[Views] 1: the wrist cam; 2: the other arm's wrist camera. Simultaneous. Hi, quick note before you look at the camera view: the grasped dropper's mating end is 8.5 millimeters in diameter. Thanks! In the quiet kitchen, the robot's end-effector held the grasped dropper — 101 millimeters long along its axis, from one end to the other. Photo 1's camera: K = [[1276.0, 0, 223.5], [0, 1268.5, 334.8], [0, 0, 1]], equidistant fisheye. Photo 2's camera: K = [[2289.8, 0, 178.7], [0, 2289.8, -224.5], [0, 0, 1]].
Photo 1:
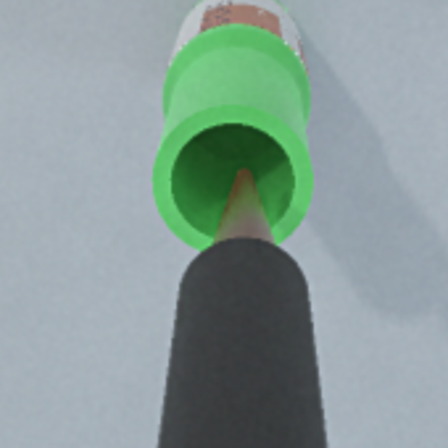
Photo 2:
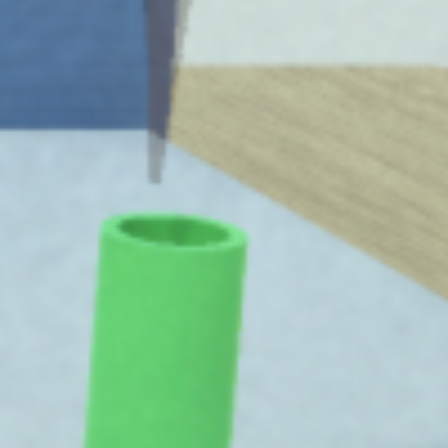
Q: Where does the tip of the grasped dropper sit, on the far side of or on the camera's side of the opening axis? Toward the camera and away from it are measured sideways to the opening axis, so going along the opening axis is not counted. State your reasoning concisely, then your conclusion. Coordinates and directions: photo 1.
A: Photo 1: leading end at [244, 175], opening at [232, 182]
Photo 2: leading end at [154, 179], opening at [174, 230]
Let g be the gap along the axis, d the offset away from photo 1's camera, and s the offset to the right in photo 1
s ≈ 1.4 mm
In photo 1 it looks -1.0 mm out along the axis: 0.28 g + 0.96 d - 0.02 s = -1.0
In photo 2 it looks 6.5 mm out along the axis: 0.97 g + 0.1 d + 0.22 s = 6.5
Solving: g = 6.7 mm, d = -3.0 mm
So: Camera's side
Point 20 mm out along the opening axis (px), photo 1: [230, 233]
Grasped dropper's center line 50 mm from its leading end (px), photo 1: [243, 343]
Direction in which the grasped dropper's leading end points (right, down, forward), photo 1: [0.02, -0.39, 0.92]
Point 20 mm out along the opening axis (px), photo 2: [186, 83]
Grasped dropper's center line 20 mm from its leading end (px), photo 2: [165, 31]
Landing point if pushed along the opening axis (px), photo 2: [150, 228]
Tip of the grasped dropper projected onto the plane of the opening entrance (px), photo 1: [244, 160]
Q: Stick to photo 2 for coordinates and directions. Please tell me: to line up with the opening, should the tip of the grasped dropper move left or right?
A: Right
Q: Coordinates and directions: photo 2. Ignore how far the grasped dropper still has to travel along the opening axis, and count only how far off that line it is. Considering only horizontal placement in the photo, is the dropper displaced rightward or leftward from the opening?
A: It's displaced leftward.
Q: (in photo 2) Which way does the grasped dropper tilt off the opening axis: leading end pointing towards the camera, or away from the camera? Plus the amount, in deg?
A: 0°
